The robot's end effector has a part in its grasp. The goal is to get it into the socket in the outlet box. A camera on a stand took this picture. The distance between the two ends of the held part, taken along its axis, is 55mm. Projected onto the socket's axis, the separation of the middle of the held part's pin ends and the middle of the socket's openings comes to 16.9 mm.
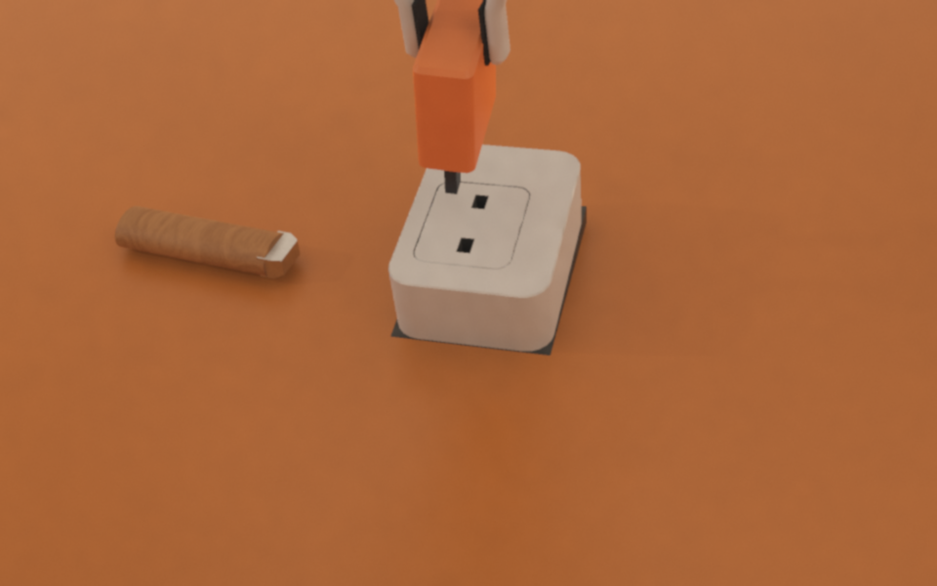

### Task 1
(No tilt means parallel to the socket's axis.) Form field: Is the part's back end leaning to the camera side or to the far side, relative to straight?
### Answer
The back end leans 3° to the camera side.

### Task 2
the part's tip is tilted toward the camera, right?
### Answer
no

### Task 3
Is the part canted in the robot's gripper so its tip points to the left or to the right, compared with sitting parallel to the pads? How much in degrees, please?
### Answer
left, 6°

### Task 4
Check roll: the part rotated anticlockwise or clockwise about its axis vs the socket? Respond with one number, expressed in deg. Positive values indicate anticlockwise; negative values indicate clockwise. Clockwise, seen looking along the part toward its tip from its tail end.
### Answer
2

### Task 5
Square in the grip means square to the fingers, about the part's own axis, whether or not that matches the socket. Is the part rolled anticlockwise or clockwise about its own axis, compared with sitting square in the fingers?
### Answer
anticlockwise

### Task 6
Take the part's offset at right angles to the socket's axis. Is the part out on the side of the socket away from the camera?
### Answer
Yes

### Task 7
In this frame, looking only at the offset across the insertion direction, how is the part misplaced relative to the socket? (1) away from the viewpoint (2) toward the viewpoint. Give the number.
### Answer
1

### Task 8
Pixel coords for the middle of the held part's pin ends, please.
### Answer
(459, 166)

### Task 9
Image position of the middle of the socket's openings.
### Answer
(472, 223)

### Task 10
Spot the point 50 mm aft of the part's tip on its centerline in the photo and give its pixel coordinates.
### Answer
(455, 43)

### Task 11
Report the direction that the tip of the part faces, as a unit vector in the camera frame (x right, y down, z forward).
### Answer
[0.02, 0.67, 0.75]

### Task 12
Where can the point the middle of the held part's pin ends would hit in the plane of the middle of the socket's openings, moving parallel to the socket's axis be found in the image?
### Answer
(463, 203)
